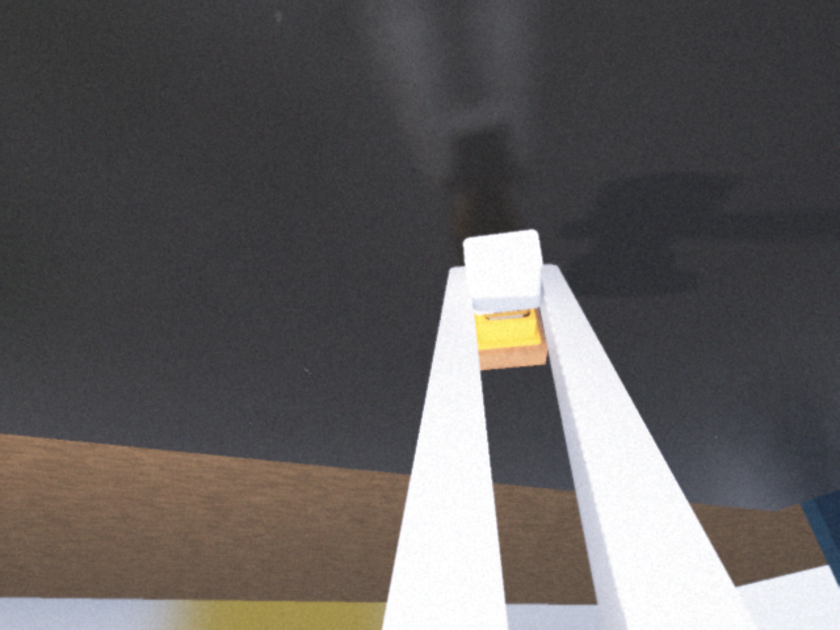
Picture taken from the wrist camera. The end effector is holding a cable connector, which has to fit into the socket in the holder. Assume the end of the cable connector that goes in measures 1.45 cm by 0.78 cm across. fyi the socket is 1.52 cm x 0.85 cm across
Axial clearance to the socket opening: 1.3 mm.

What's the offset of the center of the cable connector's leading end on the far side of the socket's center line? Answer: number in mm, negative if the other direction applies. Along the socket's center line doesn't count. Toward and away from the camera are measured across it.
-0.1
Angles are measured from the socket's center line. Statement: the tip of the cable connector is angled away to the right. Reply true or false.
true
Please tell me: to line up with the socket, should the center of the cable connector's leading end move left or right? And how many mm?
0.0 mm
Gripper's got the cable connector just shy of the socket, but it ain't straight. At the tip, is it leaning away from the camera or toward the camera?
Away
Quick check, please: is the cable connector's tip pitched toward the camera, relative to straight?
No
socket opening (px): x=506, y=308
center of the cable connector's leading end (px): x=506, y=306
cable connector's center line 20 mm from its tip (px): x=504, y=277
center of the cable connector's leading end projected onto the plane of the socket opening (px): x=506, y=308
